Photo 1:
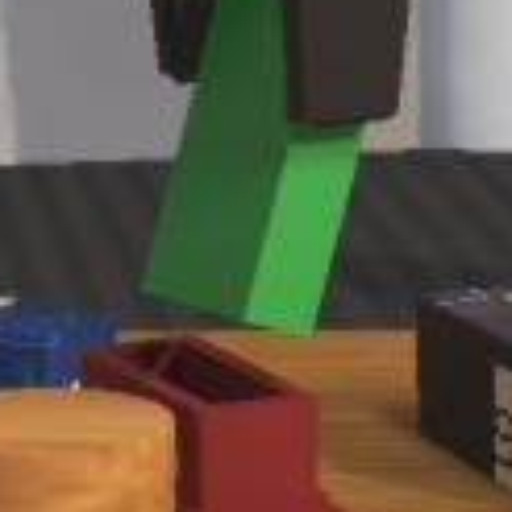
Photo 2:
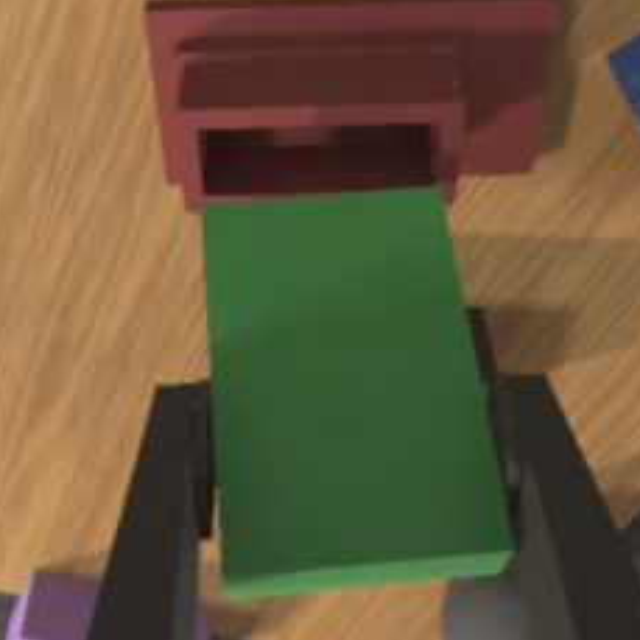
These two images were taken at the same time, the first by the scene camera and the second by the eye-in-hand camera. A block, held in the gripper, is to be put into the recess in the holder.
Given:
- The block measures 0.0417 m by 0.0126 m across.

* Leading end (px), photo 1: [223, 313]
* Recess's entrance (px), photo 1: [195, 371]
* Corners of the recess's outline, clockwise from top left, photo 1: [105, 349], [181, 341], [289, 395], [209, 404]
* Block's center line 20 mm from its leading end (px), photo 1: [252, 200]
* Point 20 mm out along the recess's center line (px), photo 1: [193, 258]
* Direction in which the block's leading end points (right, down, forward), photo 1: [-0.25, 0.97, 0.04]
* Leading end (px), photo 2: [320, 215]
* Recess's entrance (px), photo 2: [319, 160]
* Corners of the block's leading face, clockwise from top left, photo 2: [200, 204], [440, 185], [431, 226], [206, 244]
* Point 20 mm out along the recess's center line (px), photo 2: [323, 227]
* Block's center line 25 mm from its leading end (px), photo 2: [336, 339]
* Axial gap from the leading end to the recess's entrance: 10 mm
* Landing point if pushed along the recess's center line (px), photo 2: [318, 184]
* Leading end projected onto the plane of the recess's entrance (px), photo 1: [223, 368]

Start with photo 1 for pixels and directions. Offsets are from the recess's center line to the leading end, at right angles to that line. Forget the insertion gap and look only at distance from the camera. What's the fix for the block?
Move it toward the camera.

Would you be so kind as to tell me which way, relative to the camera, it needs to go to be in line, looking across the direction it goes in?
Toward the camera

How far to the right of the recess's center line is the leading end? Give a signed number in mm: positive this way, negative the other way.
+5

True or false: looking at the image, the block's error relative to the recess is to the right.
True

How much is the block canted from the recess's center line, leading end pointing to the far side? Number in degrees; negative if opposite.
-12

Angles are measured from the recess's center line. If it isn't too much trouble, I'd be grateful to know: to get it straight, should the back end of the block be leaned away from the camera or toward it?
Toward

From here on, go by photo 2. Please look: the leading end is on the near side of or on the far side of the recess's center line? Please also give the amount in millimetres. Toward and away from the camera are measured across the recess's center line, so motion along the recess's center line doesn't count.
Far side, 5 mm

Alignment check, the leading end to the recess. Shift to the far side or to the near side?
Near side

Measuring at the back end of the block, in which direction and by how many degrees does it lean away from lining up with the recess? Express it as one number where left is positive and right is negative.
-3°

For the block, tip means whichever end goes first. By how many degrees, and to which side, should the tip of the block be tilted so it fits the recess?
3° to the right
